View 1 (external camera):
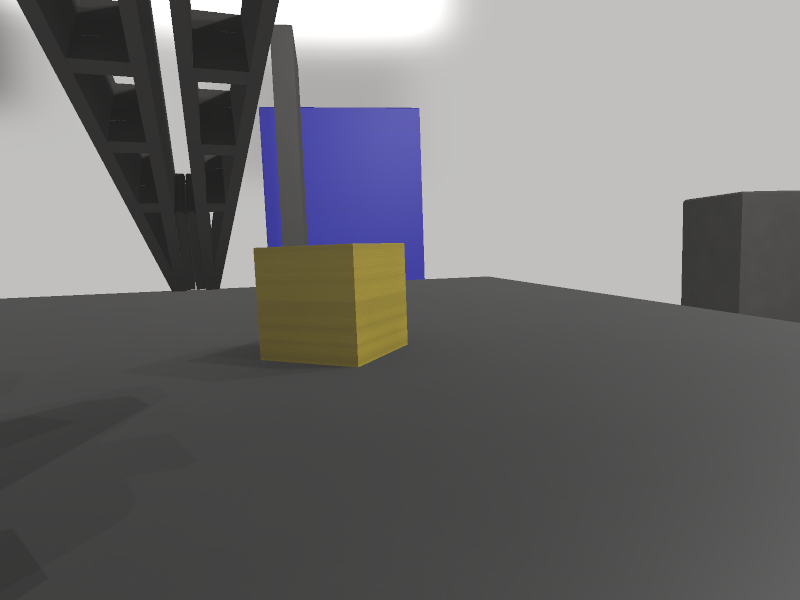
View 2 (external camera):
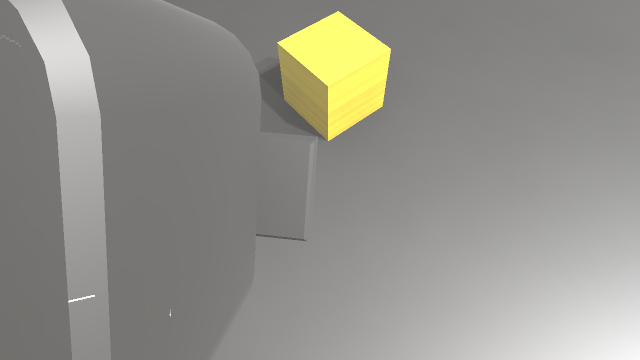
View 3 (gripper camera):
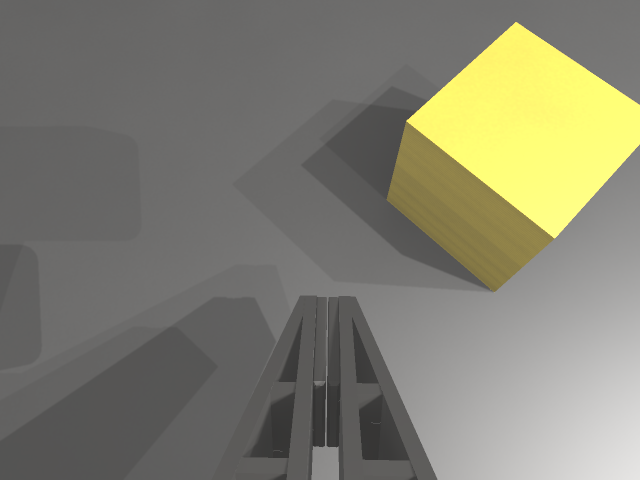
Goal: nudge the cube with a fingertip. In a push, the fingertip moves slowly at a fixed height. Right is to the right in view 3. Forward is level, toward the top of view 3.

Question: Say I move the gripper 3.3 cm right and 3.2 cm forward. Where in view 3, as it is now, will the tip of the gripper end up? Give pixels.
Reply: (487, 170)

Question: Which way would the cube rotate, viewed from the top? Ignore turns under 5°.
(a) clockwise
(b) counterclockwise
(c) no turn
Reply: c
